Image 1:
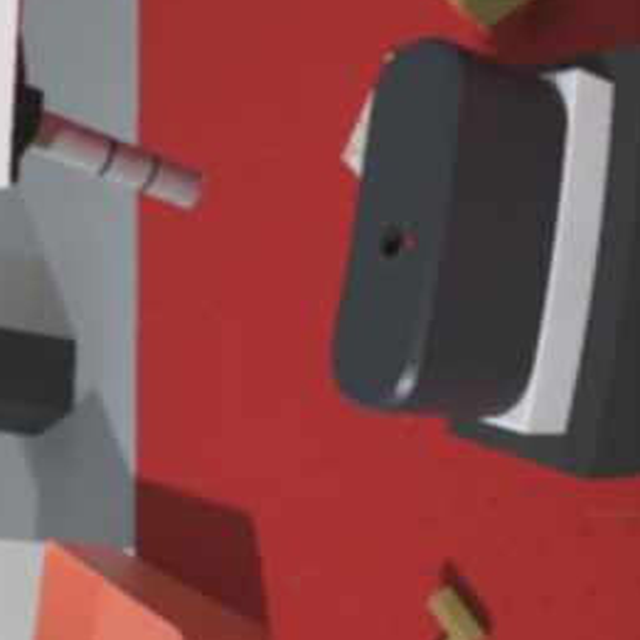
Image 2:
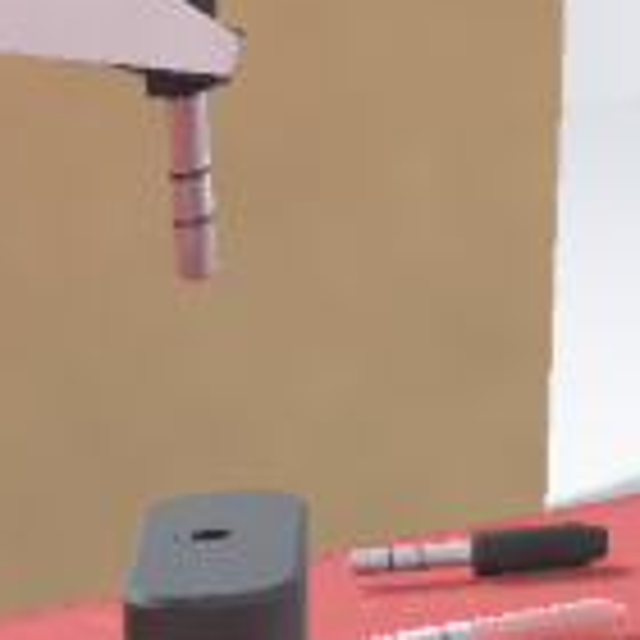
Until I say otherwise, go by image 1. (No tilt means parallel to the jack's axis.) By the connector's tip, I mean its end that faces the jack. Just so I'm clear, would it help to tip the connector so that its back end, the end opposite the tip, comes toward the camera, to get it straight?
No

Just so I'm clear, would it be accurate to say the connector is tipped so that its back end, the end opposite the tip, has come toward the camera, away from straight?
Yes

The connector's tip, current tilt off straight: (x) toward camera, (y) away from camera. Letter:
y

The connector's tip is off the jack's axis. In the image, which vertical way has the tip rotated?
Down

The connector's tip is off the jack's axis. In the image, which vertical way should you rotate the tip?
Up

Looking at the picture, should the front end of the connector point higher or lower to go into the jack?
higher

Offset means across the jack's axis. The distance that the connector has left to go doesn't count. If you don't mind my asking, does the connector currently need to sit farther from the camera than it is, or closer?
farther

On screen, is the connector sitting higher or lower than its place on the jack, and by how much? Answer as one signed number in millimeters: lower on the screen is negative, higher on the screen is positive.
+1 mm

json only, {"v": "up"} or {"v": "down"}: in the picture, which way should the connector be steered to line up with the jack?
{"v": "down"}
